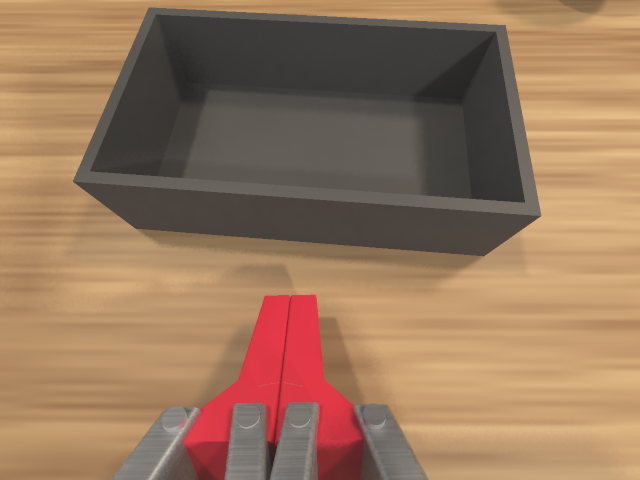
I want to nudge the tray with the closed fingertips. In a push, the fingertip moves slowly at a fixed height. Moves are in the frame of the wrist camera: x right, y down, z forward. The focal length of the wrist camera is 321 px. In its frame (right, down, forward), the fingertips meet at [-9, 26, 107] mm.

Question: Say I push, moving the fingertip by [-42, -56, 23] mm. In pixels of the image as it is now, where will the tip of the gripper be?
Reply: [193, 166]

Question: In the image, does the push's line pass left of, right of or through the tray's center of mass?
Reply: Left of it

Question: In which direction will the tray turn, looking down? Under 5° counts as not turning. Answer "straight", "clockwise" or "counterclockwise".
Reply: clockwise
